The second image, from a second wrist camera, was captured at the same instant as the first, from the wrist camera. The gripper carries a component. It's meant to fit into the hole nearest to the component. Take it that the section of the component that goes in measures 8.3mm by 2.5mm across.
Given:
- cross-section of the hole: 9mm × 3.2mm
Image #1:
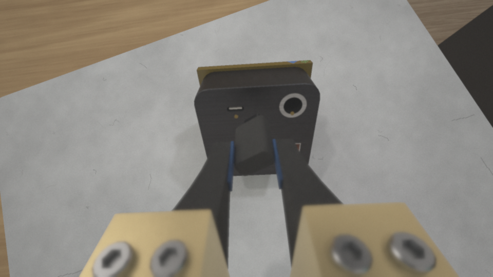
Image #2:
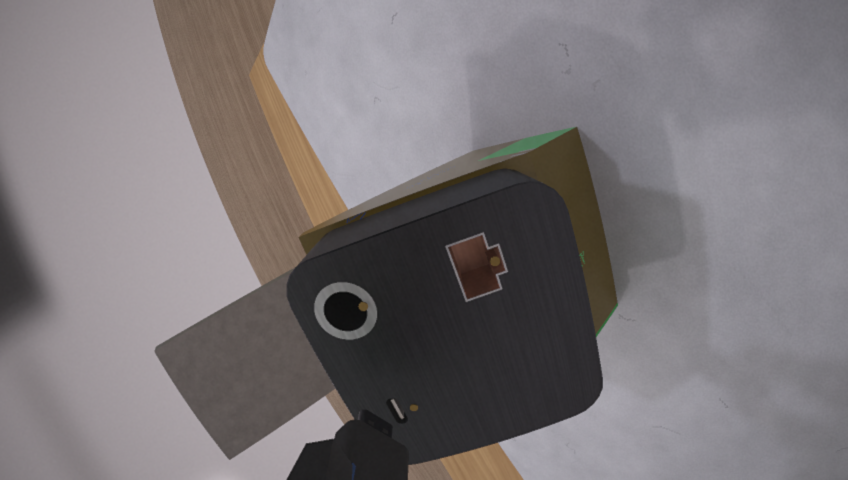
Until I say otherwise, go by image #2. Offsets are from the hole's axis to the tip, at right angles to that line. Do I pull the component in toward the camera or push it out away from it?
Push it out away from the camera, 7 mm.

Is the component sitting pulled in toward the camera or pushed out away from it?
Pulled in toward the camera, 7 mm.

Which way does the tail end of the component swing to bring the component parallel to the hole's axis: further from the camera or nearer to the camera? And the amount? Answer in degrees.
0 degrees

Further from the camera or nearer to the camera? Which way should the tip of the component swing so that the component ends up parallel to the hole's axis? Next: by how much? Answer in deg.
0 degrees

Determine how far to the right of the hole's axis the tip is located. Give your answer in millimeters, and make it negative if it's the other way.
-5

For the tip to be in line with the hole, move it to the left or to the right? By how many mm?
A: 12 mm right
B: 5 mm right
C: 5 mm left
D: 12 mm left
B

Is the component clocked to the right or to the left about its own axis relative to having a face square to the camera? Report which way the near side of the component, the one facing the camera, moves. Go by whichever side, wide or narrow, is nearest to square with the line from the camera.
Right

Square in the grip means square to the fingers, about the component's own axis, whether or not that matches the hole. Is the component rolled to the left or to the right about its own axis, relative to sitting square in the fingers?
Left

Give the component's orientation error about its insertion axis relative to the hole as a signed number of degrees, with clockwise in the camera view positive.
-30°
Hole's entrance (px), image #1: [235, 109]
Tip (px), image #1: [251, 118]
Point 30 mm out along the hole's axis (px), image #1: [232, 145]
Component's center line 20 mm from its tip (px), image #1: [253, 145]
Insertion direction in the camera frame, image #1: [0.00, -0.61, 0.80]
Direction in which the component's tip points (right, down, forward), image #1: [0.00, -0.61, 0.80]
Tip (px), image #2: [376, 419]
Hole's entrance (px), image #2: [397, 411]
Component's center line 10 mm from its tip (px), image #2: [371, 453]
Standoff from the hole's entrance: 11 mm
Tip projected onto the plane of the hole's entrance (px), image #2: [381, 387]
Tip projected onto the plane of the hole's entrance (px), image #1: [251, 107]
